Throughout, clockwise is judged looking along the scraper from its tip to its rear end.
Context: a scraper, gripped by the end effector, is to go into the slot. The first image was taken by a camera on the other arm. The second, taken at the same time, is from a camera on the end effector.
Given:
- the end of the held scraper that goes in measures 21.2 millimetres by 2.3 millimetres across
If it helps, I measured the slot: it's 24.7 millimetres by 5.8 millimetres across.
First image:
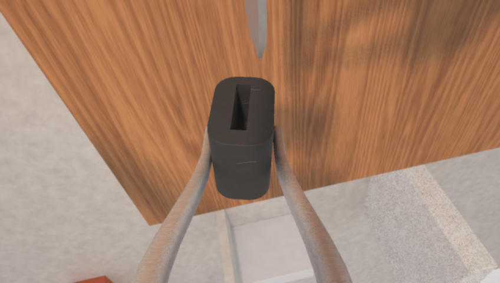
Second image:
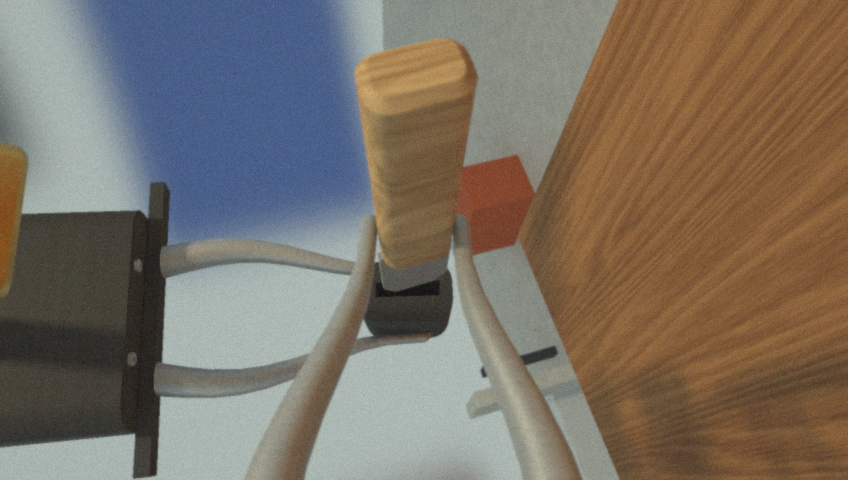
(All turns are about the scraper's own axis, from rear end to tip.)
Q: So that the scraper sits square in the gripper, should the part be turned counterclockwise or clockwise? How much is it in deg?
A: Counterclockwise, 17.0°
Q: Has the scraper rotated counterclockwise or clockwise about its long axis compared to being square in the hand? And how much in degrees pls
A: Clockwise, 17.0°
